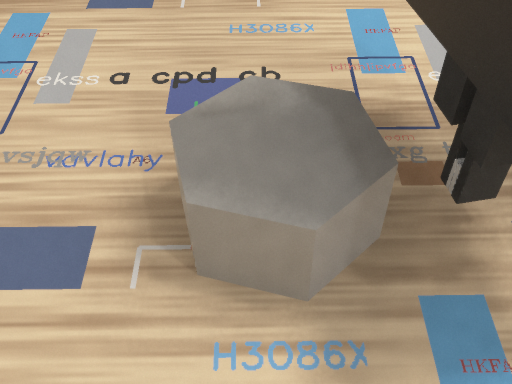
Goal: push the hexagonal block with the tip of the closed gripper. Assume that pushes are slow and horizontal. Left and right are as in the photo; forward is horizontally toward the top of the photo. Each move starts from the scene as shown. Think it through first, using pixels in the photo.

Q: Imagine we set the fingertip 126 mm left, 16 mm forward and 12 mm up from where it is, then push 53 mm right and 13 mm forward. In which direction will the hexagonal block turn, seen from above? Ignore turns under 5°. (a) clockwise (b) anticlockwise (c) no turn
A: Center of mass: [277, 180]
Path: [142, 138] to [276, 116]
Looking along the push, its line passes 30 mm left of the center of mass.
Pushing on the left turns it clockwise.
Answer: a

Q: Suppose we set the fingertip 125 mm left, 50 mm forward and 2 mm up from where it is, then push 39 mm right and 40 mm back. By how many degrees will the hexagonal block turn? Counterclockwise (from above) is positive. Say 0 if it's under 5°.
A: Center of mass: [277, 180]
Path: [161, 105] to [245, 166]
The line of the push goes through the center of mass.
That leaves almost no lever to turn it.
Answer: 0
